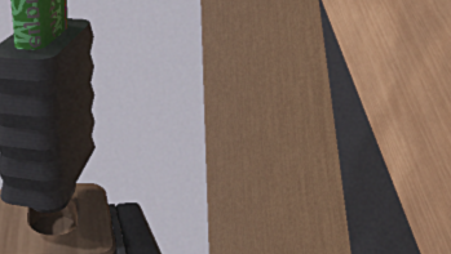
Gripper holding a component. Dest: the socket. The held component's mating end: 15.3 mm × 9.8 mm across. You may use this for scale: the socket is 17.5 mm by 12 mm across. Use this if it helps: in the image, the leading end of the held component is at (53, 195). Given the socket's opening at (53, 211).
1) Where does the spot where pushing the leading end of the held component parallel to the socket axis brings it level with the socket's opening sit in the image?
(53, 207)
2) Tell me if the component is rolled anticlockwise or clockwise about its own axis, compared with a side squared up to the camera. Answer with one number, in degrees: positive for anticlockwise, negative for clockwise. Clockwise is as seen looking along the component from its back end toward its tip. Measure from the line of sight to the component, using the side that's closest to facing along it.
-21
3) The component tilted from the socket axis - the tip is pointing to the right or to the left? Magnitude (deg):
2° right
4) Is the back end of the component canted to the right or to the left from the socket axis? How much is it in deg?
2° left
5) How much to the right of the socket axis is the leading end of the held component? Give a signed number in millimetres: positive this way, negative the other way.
0
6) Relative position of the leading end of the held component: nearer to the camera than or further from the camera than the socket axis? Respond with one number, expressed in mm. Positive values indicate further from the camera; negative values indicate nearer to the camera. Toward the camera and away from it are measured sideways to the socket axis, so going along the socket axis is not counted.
2
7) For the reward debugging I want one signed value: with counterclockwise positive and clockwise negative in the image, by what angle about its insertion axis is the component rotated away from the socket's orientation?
-20°
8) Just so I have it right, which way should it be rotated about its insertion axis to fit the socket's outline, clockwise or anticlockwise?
Anticlockwise
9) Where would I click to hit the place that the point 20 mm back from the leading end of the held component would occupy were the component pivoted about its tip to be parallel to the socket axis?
(50, 122)
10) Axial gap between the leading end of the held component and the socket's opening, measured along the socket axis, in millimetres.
3 mm
